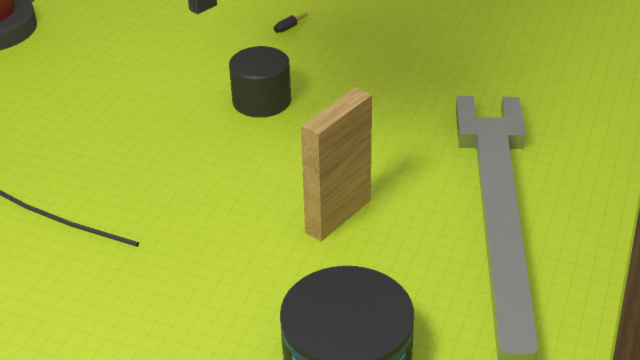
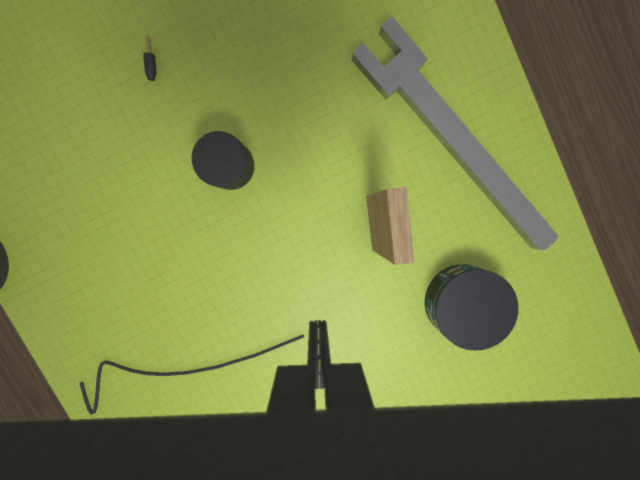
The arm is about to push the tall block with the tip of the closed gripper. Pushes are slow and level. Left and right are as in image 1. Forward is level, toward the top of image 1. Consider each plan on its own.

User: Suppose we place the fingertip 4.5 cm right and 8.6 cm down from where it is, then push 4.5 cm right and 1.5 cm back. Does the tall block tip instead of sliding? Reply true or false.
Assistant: true

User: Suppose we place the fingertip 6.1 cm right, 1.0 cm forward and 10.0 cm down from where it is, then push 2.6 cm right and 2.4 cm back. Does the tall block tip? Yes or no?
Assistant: Yes
